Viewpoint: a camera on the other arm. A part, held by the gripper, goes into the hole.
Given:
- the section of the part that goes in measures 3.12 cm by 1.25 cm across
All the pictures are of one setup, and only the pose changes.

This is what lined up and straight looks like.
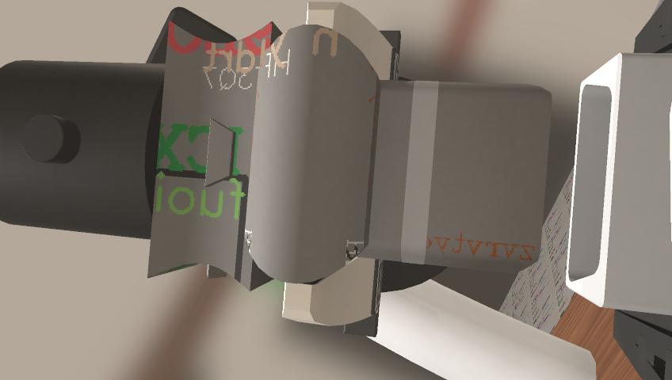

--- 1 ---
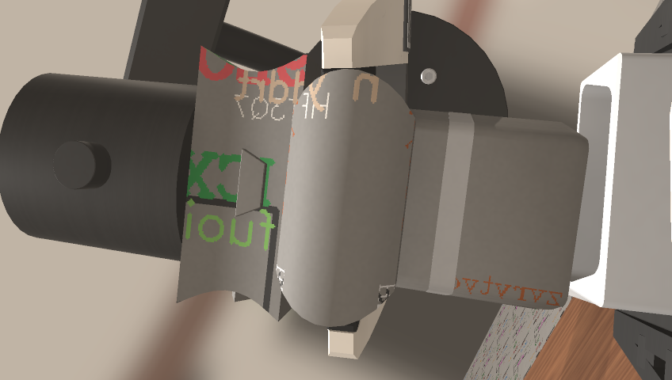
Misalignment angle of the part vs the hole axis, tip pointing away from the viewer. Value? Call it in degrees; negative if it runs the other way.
0
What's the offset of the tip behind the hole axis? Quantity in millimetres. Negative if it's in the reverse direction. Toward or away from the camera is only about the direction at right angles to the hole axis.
1
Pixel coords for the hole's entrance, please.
[588, 181]
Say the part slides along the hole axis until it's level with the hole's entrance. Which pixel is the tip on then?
[582, 221]
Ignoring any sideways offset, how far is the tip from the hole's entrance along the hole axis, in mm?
2 mm

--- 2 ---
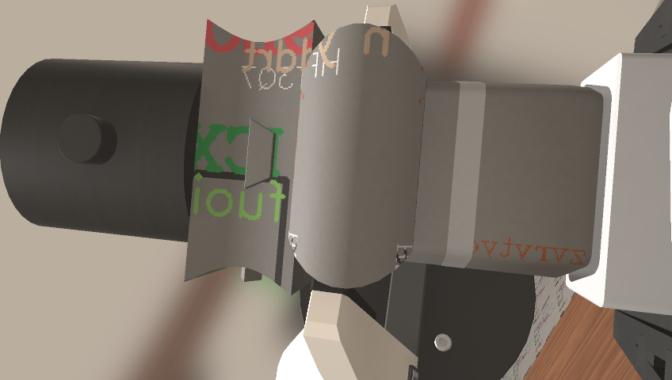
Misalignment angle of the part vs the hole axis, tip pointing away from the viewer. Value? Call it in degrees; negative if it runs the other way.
0
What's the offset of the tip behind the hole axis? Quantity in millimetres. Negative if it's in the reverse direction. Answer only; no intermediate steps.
0
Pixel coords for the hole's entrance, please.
[588, 181]
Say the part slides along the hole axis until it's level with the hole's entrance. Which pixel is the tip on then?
[588, 181]
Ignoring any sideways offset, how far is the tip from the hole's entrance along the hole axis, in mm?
1 mm

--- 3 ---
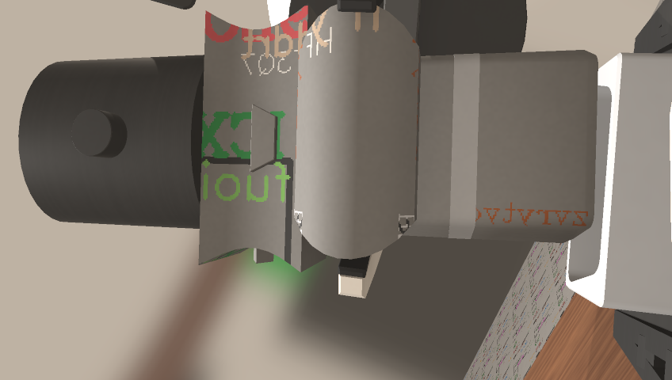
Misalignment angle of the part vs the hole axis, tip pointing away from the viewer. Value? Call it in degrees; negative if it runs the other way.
-2
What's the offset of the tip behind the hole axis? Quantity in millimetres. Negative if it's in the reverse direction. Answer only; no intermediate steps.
1
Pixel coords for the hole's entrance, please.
[588, 181]
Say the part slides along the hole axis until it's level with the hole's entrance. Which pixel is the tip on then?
[591, 144]
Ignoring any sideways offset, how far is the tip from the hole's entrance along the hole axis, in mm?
1 mm

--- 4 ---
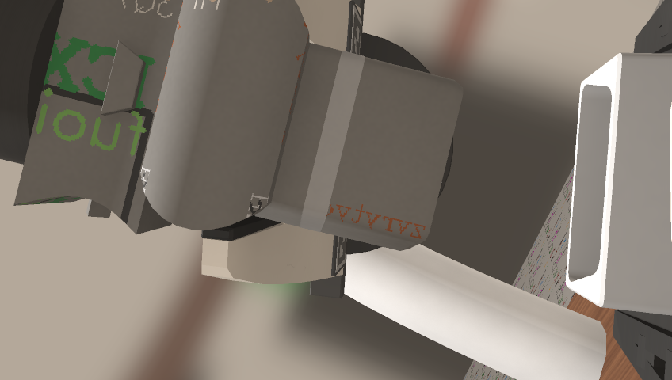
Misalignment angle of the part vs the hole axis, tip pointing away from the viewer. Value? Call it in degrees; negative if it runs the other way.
13
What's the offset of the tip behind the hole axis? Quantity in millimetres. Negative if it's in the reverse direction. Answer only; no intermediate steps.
2
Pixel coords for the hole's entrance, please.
[588, 181]
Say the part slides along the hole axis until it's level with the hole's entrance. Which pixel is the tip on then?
[584, 174]
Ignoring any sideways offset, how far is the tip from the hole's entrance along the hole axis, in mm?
23 mm

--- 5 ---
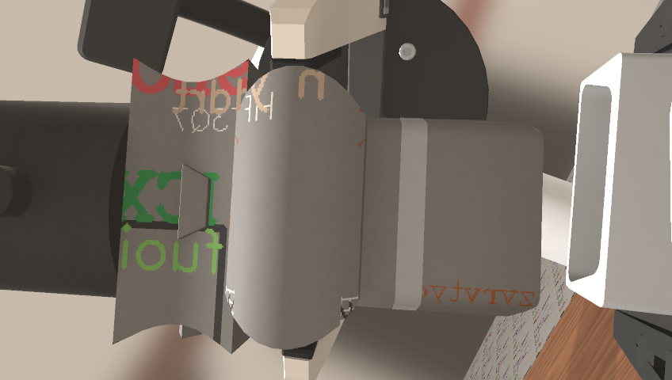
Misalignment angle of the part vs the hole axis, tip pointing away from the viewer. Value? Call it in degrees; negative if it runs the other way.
5
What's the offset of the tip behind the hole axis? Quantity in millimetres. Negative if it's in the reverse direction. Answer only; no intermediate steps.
-2
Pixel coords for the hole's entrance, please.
[588, 181]
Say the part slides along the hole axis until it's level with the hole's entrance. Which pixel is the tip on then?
[591, 223]
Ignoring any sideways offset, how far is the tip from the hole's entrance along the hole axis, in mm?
9 mm

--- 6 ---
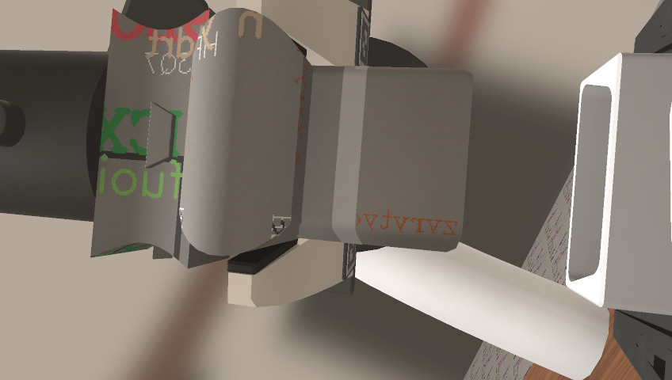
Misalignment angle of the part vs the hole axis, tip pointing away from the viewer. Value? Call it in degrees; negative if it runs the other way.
0
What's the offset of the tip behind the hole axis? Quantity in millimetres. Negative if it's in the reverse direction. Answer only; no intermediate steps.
1
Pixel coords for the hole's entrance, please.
[588, 181]
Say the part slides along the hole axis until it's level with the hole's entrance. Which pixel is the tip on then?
[589, 165]
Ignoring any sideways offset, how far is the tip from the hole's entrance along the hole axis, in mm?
18 mm

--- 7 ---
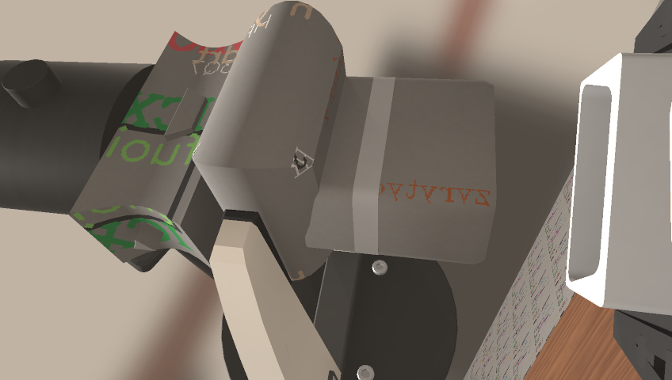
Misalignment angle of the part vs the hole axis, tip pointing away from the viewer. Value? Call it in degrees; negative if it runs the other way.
0
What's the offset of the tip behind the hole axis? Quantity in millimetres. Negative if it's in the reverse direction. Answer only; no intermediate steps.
1
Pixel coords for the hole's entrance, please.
[588, 181]
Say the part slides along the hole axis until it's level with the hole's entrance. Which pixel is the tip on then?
[588, 167]
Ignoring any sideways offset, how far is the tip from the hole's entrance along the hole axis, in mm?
15 mm
